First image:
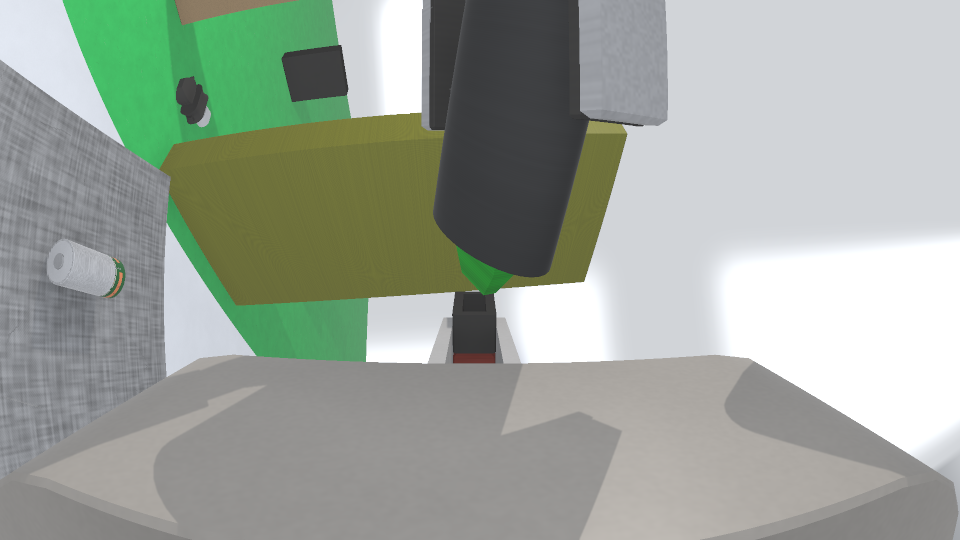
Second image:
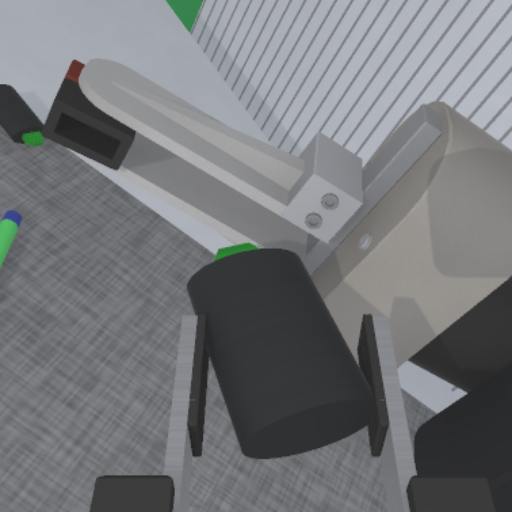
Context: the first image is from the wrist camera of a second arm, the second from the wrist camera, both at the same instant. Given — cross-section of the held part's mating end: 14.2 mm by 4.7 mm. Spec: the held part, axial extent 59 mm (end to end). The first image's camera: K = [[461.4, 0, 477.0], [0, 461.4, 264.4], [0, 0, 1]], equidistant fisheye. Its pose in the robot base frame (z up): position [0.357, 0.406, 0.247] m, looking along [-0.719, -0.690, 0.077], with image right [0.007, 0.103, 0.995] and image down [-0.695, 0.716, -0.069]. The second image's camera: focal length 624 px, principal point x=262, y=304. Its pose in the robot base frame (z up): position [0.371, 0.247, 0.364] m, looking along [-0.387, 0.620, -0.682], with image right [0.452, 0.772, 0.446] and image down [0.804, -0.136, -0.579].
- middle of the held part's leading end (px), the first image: x=478, y=282
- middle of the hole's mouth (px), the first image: x=474, y=302
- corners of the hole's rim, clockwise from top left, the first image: x=463, y=293, x=485, y=293, x=486, y=311, x=462, y=311
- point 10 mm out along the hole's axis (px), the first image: x=474, y=269
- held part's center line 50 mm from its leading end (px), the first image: x=531, y=12
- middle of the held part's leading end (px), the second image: x=233, y=249
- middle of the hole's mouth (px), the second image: x=87, y=136
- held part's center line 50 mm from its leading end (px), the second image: x=297, y=395
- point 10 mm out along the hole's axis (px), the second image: x=79, y=158
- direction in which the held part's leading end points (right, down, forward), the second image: [-0.31, -0.69, 0.66]
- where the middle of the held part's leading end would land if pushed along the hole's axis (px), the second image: x=235, y=205
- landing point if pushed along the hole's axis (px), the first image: x=478, y=371
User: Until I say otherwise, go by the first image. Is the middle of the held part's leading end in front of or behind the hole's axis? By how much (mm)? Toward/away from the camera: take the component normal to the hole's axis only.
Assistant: in front, 44.6 mm
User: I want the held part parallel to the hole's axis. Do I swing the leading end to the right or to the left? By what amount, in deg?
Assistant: right, 9.4°
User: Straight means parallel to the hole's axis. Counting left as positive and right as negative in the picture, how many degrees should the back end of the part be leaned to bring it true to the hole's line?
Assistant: 9.4°
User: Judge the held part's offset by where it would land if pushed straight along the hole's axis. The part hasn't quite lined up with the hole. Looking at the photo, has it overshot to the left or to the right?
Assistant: It has overshot to the right.
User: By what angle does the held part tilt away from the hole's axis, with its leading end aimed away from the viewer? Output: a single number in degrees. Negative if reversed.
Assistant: 15.4
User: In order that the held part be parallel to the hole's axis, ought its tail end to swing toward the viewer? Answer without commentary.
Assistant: no
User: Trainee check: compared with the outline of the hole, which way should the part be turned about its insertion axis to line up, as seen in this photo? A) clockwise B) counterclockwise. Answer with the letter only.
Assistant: A
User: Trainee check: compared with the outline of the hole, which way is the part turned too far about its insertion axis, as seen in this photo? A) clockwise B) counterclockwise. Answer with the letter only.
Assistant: B
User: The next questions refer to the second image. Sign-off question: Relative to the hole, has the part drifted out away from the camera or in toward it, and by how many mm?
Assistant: Out away from the camera, 11.8 mm
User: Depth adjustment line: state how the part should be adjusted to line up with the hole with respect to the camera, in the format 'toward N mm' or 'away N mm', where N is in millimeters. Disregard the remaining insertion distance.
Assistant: toward 11.8 mm
